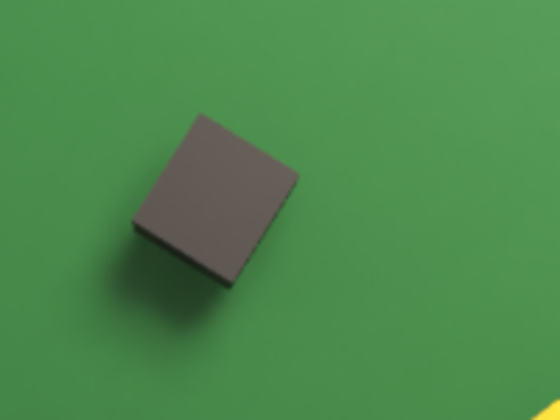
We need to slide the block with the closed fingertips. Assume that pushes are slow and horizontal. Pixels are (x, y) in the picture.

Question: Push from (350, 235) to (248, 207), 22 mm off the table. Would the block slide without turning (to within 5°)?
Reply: Yes
